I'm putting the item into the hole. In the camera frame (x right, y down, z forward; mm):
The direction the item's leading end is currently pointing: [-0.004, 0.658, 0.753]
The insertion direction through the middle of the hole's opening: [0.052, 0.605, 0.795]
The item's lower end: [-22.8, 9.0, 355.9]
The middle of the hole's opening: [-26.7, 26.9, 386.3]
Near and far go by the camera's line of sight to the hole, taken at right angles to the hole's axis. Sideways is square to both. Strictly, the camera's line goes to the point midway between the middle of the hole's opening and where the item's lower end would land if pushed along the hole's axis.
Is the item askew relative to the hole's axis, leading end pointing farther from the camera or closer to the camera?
Closer

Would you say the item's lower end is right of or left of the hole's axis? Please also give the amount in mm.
Right, 4.9 mm

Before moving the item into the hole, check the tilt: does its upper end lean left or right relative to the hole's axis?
Right

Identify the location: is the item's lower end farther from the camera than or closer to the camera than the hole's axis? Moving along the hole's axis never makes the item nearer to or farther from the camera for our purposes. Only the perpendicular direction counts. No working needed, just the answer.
Closer
